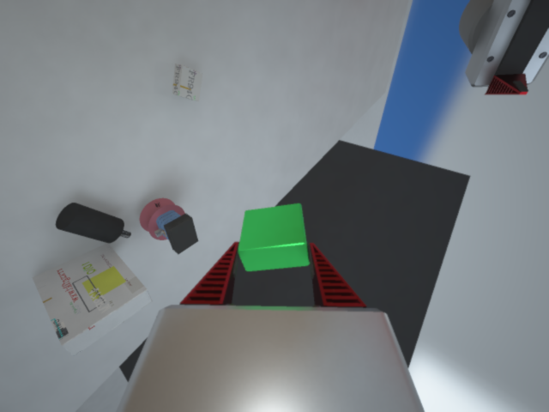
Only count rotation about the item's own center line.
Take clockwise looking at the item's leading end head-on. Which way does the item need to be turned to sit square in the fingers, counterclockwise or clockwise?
Counterclockwise
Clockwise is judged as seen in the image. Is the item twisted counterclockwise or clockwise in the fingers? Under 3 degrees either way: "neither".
Counterclockwise
